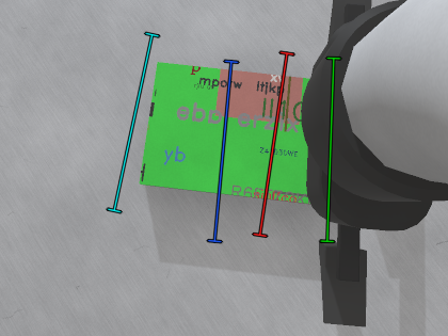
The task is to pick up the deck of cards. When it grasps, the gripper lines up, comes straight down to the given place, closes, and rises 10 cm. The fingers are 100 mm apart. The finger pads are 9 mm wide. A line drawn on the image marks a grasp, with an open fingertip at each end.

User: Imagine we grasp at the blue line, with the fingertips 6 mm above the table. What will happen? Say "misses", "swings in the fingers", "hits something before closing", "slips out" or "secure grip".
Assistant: secure grip
